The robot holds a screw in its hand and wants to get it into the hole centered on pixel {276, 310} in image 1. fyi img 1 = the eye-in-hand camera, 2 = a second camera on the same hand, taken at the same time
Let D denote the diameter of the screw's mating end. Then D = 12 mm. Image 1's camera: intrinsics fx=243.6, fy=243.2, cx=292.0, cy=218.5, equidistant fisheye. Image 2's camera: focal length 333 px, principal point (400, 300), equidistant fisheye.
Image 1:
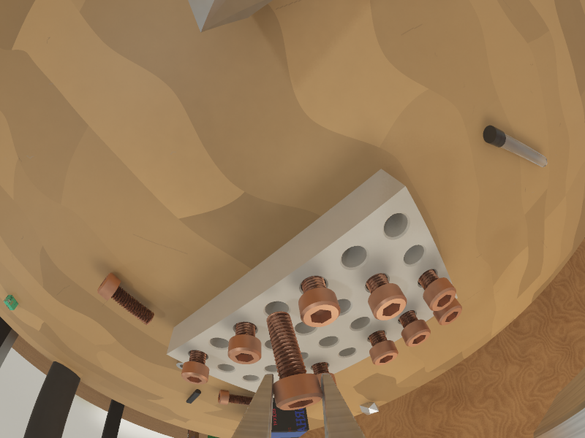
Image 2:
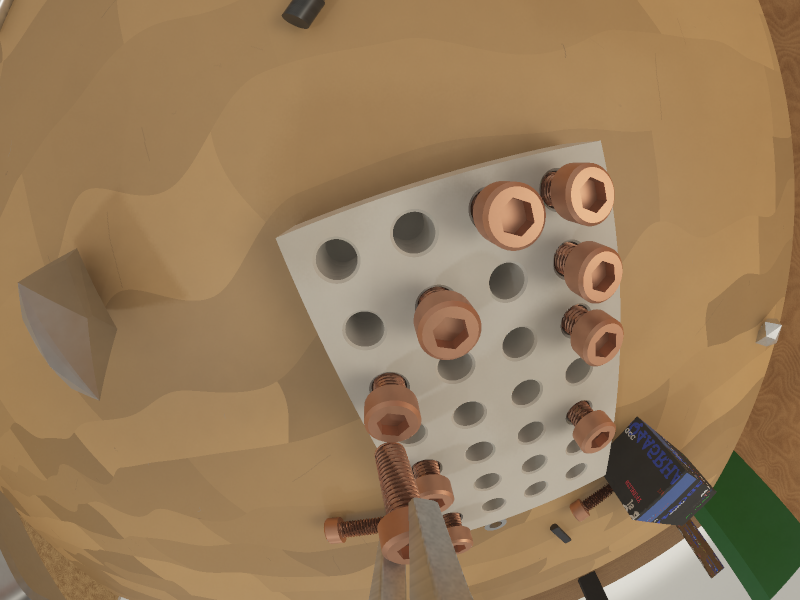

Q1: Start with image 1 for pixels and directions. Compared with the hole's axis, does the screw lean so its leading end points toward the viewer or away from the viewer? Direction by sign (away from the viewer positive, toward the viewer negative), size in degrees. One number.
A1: -3.5
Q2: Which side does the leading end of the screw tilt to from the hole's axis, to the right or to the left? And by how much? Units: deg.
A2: 7.3 degrees left
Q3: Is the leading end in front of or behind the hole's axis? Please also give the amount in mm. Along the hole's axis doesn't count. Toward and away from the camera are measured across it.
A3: 9.9 mm in front
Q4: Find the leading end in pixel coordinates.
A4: (278, 318)
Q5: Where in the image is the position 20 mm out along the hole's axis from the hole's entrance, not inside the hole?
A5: (279, 340)
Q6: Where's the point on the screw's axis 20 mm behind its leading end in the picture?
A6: (287, 353)
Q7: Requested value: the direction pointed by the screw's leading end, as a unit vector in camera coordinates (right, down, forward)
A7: [-0.23, -0.51, 0.83]
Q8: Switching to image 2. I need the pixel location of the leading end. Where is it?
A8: (389, 452)
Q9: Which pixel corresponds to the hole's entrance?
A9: (409, 434)
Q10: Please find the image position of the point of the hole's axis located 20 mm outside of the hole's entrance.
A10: (415, 470)
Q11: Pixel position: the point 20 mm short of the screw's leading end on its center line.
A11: (399, 490)
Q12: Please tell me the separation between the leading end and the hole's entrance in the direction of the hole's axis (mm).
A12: 13.6
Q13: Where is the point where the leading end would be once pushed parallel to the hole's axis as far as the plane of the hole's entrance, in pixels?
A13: (387, 428)
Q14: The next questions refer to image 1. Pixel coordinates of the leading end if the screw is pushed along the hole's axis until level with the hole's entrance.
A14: (276, 298)
